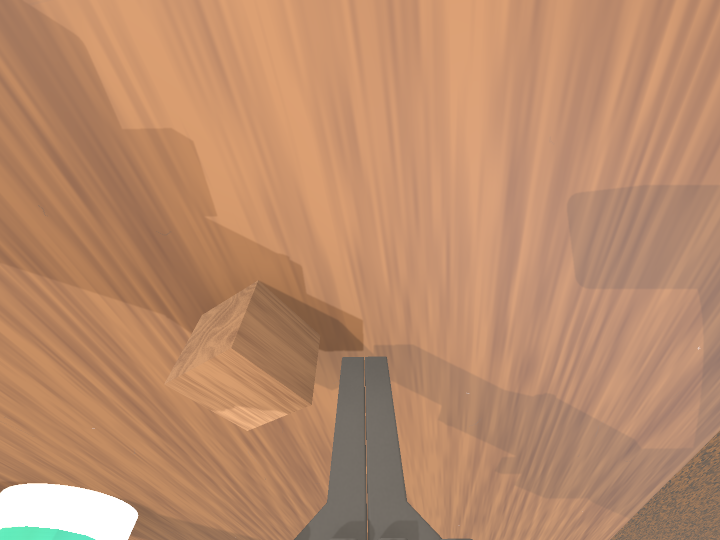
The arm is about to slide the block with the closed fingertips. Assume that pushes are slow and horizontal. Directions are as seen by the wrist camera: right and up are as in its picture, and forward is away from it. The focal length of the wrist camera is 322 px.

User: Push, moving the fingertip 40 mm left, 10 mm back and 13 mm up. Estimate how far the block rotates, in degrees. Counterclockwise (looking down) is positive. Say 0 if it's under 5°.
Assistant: 17

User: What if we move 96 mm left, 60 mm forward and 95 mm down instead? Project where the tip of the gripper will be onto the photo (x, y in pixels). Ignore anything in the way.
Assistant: (192, 507)
